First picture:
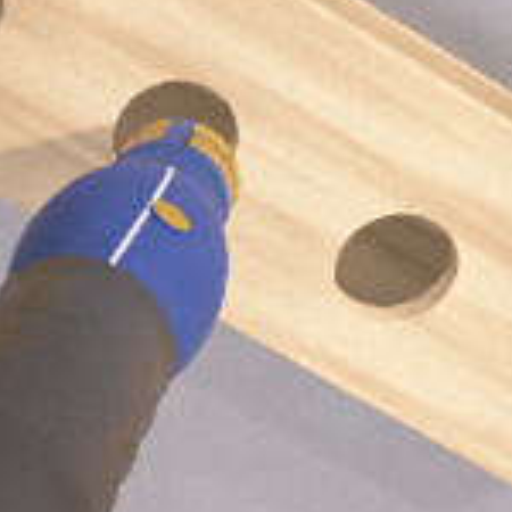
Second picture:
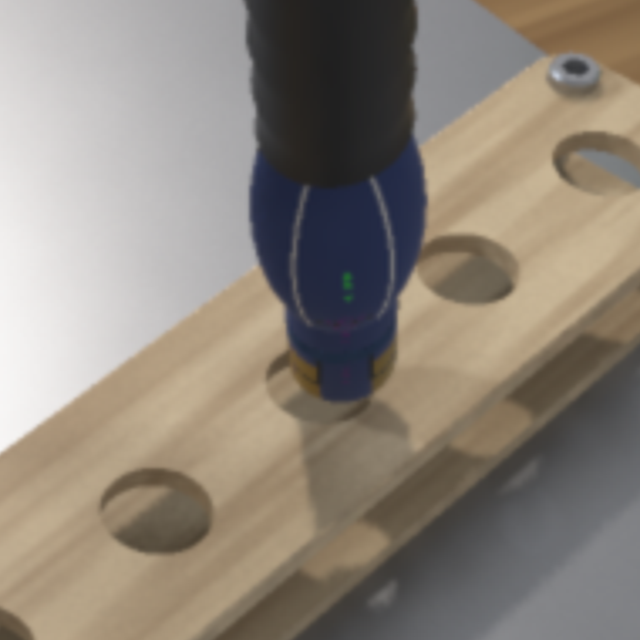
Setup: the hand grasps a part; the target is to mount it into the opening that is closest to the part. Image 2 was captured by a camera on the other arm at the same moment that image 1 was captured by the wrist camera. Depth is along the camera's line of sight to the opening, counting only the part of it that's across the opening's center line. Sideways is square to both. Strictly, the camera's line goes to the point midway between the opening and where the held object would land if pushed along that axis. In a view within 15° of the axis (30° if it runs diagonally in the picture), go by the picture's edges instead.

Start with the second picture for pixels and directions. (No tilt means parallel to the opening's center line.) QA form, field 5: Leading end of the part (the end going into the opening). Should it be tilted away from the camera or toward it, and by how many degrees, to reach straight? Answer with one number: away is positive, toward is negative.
-18°
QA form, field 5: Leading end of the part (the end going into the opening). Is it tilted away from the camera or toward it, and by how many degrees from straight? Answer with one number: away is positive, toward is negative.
18°
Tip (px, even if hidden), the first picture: (178, 176)
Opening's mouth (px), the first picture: (175, 138)
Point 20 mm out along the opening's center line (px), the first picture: (206, 235)
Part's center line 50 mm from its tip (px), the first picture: (49, 394)
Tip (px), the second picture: (342, 357)
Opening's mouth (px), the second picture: (319, 383)
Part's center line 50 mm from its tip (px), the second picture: (332, 57)
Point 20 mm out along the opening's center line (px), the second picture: (349, 241)
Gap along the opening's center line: 0.004 m
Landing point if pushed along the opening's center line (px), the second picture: (336, 387)
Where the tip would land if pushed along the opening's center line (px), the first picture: (172, 156)
